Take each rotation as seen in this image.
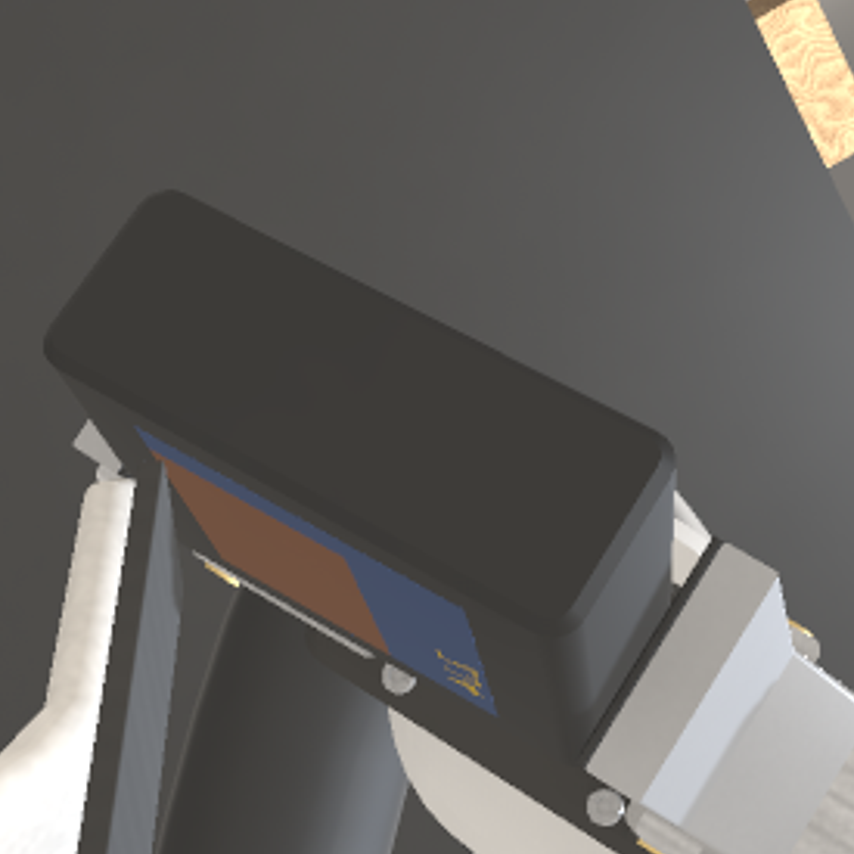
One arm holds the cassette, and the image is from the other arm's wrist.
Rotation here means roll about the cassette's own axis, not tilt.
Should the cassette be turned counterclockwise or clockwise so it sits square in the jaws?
Clockwise
